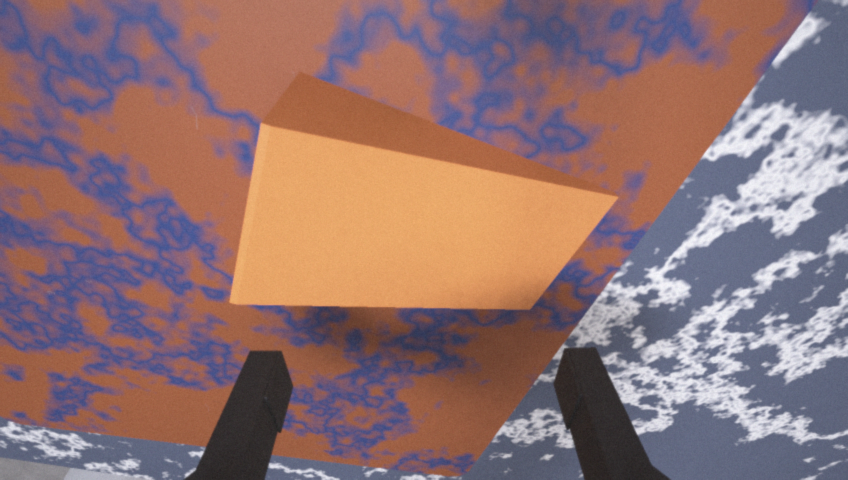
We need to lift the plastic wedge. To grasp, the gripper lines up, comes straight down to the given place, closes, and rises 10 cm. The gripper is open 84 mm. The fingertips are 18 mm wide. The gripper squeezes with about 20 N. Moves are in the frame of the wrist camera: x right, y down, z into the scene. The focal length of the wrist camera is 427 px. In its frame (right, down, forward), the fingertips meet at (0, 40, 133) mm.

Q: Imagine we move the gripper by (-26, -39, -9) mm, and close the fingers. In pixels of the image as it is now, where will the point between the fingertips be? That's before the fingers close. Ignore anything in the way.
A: (331, 241)

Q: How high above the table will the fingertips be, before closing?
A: 25 mm

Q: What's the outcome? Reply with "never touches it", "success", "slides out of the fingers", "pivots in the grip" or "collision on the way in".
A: slides out of the fingers
